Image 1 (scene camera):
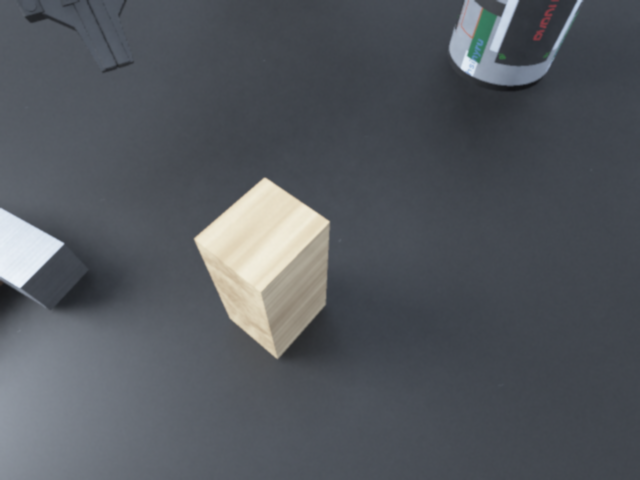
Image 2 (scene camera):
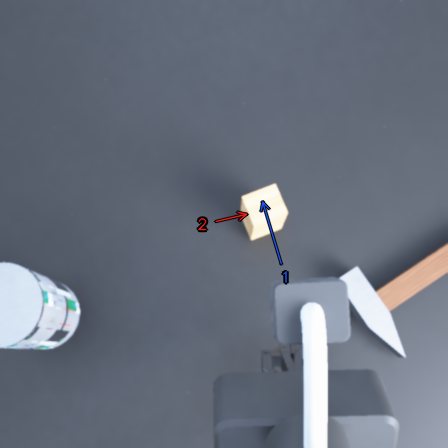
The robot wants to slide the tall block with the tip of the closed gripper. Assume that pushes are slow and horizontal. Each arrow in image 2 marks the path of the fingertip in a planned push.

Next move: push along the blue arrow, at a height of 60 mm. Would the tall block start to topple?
Yes
